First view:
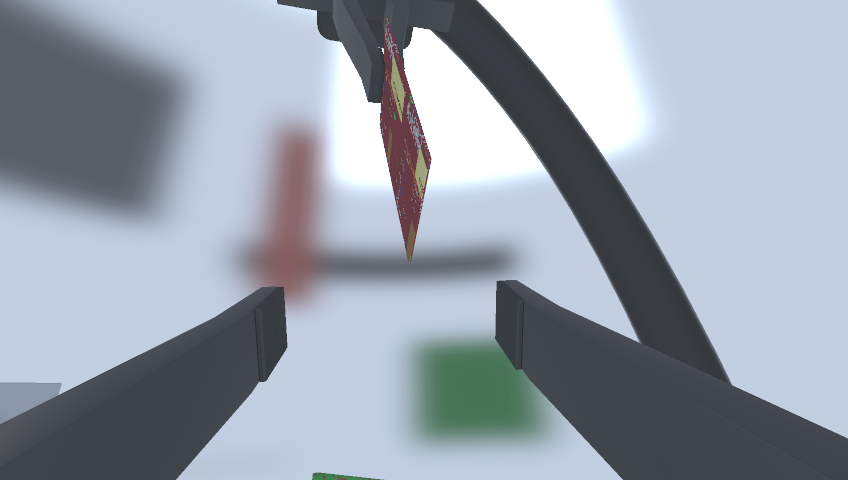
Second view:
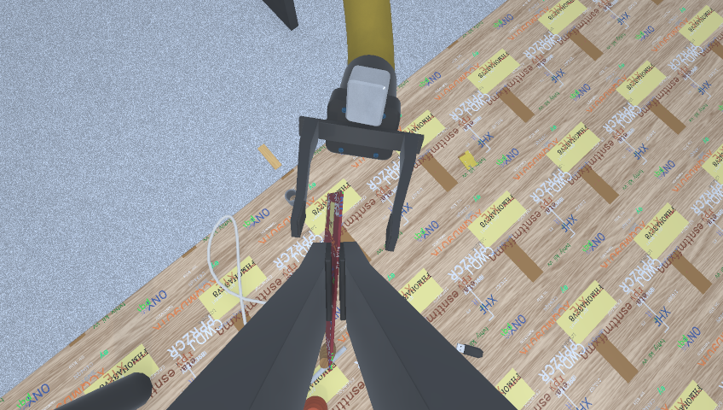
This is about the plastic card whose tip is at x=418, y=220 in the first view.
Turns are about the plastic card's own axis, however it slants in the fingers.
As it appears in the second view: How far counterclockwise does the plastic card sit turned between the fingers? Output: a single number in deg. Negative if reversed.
-5
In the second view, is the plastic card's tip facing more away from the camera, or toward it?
away
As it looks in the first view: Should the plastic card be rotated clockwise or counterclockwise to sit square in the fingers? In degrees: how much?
5° clockwise
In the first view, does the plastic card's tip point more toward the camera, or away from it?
toward
